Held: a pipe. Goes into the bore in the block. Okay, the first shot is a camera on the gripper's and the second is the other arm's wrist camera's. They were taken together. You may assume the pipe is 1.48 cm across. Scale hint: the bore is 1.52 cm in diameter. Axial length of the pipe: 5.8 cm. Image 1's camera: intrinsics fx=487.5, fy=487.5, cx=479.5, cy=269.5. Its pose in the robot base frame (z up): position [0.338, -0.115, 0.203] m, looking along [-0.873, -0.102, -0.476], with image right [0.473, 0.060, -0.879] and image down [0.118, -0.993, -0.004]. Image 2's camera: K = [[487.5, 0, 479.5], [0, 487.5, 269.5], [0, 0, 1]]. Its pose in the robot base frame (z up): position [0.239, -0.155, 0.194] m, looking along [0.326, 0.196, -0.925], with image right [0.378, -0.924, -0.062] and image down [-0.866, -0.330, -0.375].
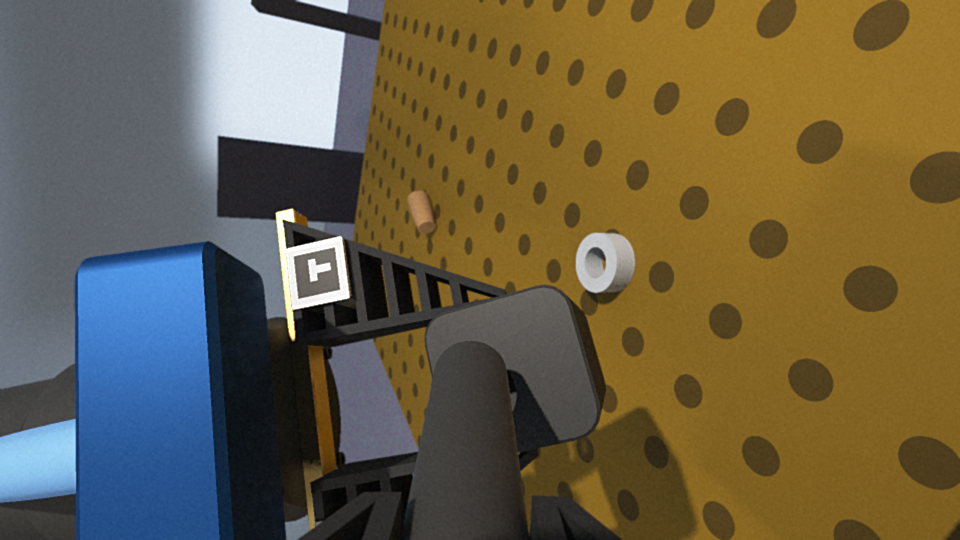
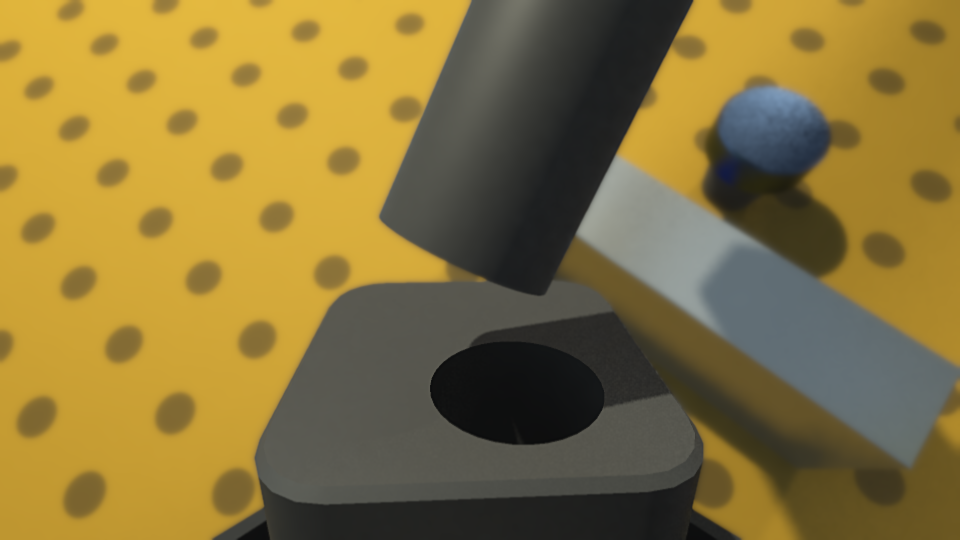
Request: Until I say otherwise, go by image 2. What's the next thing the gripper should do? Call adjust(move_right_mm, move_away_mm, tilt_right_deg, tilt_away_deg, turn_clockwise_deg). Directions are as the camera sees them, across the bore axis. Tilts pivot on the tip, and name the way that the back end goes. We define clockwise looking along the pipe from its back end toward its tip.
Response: adjust(4.7, -1.2, -24, -12, 0)
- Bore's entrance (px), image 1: (483, 393)
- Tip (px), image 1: (470, 374)
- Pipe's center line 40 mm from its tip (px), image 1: (466, 517)
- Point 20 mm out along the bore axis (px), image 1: (455, 404)
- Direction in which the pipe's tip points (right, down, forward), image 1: [-0.01, -0.23, 0.97]
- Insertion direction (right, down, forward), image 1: [0.27, 0.14, 0.95]
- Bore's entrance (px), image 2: (516, 384)
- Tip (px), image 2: (463, 252)
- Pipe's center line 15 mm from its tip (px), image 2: (545, 77)
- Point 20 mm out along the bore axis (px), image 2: (526, 153)
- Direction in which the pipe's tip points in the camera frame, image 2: [-0.43, 0.89, 0.16]
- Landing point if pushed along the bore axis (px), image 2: (464, 375)
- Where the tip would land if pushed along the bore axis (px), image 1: (485, 371)

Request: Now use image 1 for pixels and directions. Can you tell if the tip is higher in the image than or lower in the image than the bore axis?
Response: Higher

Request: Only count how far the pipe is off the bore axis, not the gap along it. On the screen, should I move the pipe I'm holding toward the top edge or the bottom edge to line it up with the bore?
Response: bottom
